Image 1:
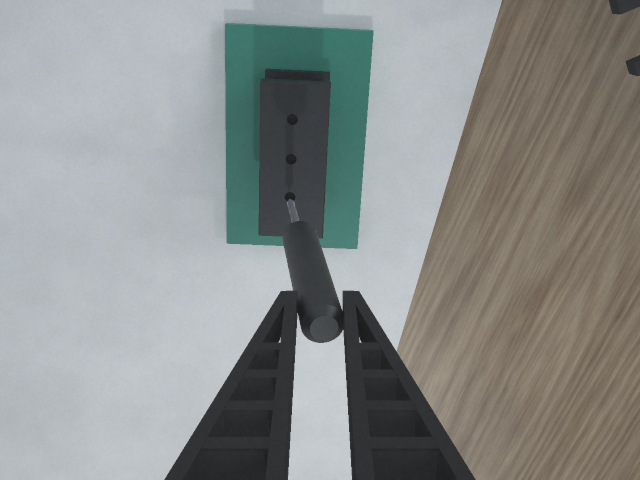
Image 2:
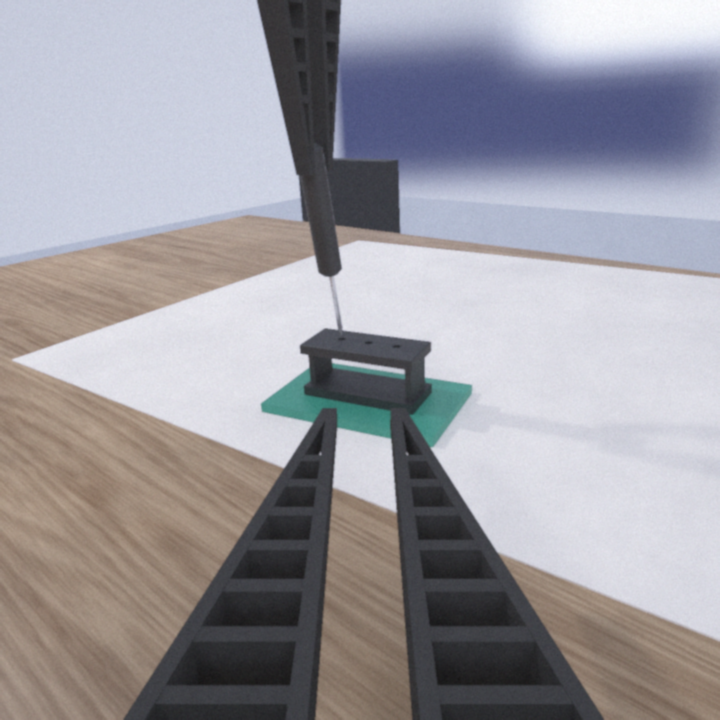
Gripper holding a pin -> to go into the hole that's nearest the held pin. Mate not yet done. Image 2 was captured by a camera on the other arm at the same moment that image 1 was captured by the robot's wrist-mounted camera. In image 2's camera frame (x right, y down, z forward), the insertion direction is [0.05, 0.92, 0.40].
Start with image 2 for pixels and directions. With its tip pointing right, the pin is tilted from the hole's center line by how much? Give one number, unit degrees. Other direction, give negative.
5
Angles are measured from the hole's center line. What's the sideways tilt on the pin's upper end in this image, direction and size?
Left, 5°
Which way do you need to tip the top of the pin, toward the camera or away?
away
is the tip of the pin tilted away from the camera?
yes
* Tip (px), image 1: (289, 199)
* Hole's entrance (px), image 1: (289, 197)
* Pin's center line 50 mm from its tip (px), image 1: (306, 260)
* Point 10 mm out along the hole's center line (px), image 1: (288, 206)
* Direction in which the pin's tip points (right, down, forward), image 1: [-0.14, -0.42, 0.90]
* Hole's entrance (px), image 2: (341, 339)
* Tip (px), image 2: (341, 334)
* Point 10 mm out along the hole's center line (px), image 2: (340, 319)
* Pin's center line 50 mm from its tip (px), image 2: (323, 233)
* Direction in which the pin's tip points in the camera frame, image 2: [0.14, 0.86, 0.49]
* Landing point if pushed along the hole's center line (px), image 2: (341, 339)
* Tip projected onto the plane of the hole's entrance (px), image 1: (289, 197)
